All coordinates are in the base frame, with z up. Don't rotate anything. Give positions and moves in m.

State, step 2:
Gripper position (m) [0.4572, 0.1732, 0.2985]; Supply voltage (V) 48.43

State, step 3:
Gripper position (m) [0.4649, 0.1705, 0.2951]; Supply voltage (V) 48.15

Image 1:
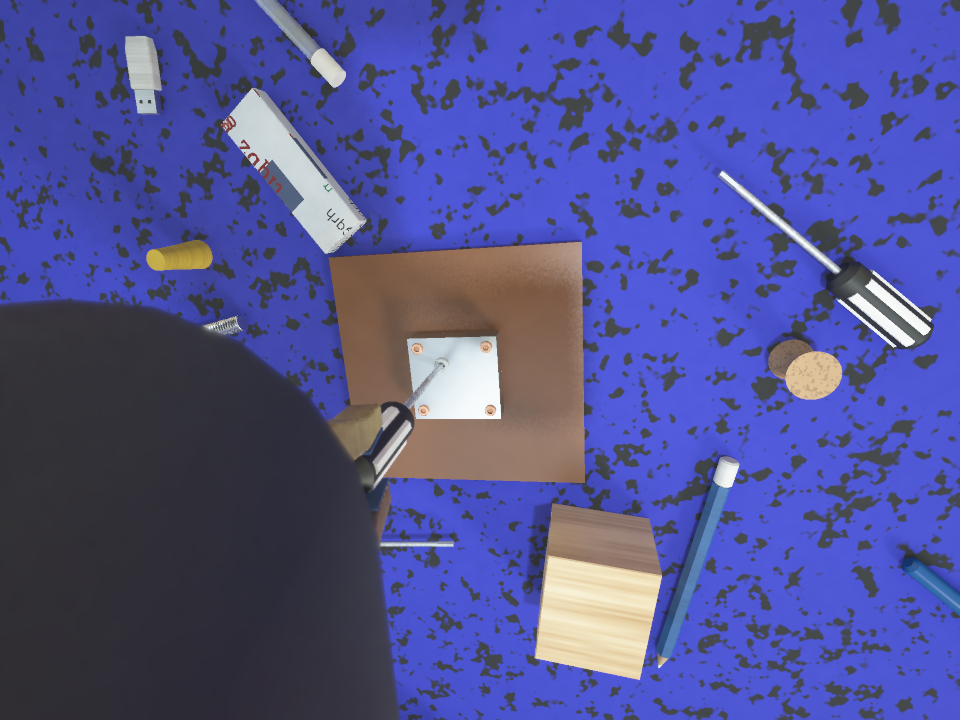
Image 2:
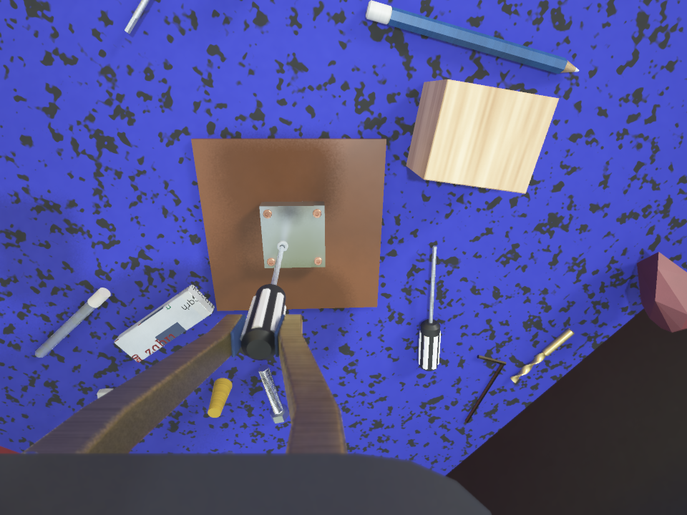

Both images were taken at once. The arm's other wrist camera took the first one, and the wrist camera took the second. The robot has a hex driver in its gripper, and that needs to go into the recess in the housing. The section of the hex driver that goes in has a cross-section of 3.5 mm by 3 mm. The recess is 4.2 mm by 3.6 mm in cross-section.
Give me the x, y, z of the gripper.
[0.4649, 0.1705, 0.2951]
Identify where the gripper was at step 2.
[0.4572, 0.1732, 0.2985]
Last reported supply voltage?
48.15 V
